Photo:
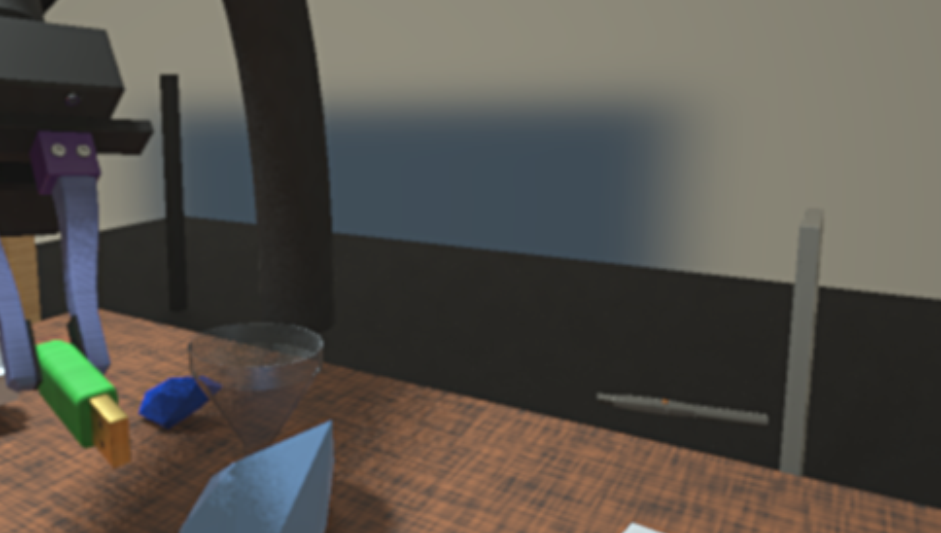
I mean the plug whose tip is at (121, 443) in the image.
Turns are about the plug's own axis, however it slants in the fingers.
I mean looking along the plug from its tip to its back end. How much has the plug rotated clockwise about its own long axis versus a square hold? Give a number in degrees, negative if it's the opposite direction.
-8
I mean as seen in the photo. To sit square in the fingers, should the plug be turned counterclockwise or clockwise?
Clockwise
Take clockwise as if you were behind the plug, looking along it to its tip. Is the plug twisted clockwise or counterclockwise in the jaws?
Clockwise
